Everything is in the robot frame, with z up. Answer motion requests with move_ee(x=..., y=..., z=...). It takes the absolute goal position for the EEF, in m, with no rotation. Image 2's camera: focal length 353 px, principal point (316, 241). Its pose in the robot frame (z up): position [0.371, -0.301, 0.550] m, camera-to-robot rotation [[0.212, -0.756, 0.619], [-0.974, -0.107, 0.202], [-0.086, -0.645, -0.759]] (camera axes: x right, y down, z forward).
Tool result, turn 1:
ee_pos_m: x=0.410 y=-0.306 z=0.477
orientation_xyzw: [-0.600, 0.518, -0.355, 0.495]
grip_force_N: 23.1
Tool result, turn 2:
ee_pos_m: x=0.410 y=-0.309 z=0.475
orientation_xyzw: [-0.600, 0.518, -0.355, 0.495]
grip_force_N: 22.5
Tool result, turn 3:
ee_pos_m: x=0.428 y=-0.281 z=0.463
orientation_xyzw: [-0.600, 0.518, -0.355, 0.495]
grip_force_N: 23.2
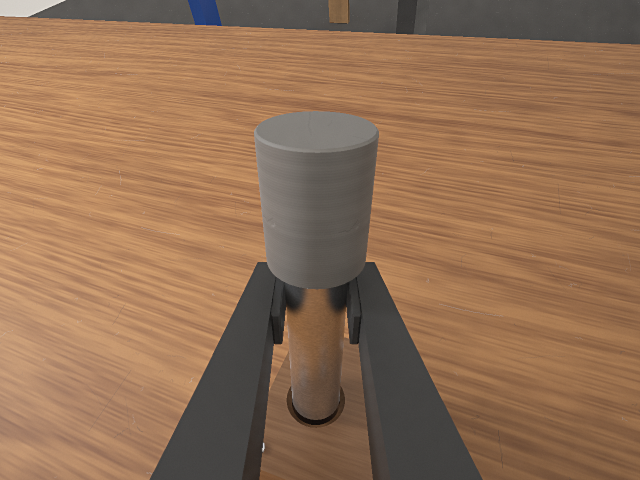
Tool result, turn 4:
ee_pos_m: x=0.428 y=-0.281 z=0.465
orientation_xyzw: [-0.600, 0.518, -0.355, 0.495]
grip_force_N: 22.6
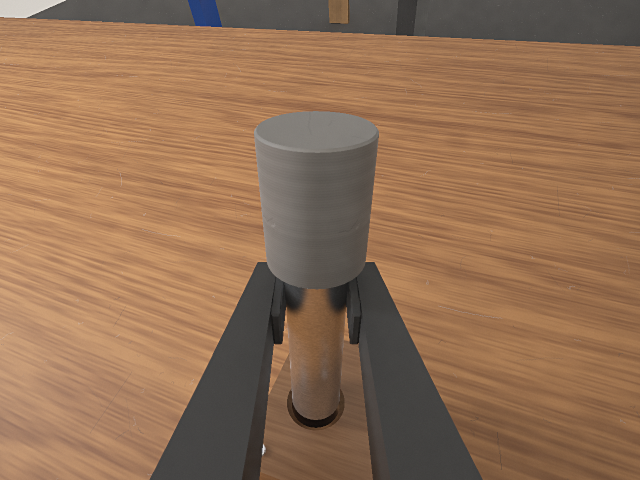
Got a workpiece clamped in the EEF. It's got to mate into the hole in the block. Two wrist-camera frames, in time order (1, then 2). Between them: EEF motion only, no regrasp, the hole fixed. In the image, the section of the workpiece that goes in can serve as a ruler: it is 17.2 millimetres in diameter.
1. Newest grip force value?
22.6 N
